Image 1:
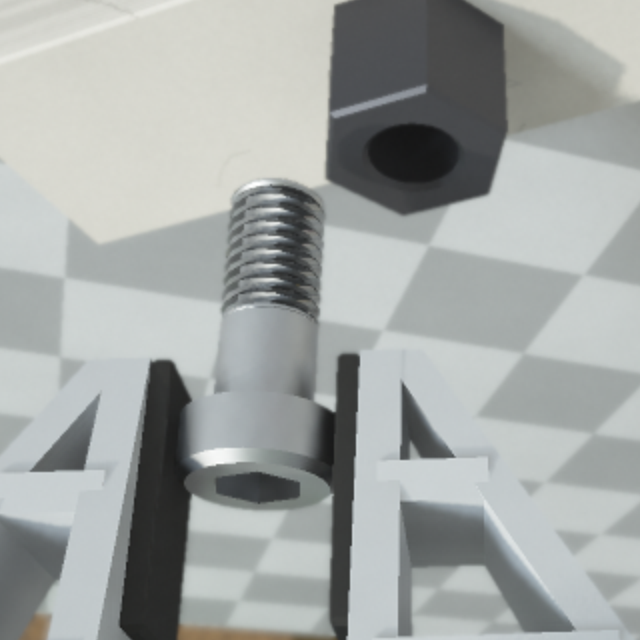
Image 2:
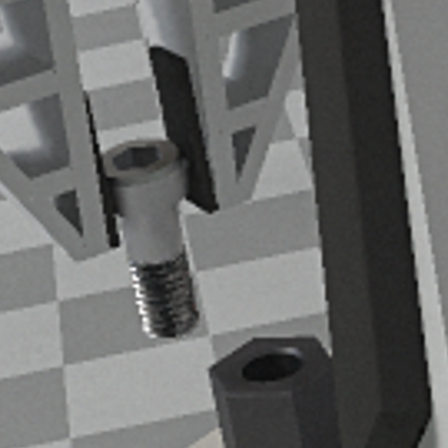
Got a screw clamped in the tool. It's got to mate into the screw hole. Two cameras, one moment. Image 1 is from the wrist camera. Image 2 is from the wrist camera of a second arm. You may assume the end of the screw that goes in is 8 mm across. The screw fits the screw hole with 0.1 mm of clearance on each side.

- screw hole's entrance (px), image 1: (413, 158)
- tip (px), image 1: (278, 203)
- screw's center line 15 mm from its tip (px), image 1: (267, 364)
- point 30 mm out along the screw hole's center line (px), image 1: (412, 458)
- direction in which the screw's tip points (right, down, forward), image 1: [-0.01, -0.93, 0.38]
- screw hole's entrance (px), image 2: (271, 364)
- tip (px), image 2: (172, 325)
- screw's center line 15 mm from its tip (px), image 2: (151, 227)
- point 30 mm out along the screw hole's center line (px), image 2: (230, 160)
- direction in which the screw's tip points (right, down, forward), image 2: [0.21, 0.90, 0.39]
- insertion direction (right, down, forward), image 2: [0.22, 0.92, 0.33]
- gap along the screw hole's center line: 8.3 mm
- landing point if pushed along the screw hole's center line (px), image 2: (183, 380)
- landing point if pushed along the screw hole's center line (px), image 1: (284, 126)
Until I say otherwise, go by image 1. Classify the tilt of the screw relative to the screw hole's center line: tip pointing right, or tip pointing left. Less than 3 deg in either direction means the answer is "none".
none
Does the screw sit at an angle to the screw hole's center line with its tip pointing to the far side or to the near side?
near side
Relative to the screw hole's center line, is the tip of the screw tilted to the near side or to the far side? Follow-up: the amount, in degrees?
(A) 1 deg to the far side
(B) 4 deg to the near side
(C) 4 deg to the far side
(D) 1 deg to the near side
B
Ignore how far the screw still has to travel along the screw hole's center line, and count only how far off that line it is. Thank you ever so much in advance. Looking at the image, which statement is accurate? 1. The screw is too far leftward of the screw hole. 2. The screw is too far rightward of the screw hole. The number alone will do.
1
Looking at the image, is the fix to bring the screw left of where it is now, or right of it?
The fix is to bring it right.
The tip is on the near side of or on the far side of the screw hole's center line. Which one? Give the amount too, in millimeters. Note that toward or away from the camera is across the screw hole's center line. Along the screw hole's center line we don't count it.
near side, 3.2 mm
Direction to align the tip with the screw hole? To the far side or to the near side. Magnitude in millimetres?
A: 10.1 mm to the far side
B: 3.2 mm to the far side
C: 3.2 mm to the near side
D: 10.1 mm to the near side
B
